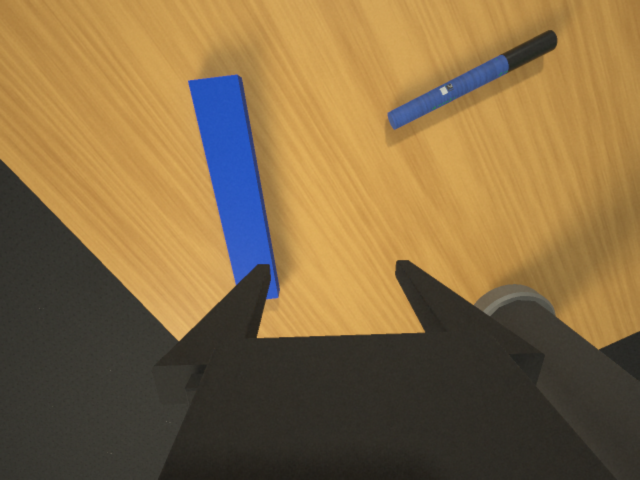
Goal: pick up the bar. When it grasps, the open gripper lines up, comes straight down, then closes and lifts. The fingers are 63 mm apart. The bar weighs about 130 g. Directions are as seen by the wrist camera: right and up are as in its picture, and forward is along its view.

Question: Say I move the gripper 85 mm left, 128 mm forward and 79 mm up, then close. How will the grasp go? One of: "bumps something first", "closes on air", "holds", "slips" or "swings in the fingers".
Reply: holds

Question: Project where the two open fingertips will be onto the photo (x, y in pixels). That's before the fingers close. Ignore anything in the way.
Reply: (200, 170) and (268, 169)

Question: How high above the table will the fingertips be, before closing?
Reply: 6 mm
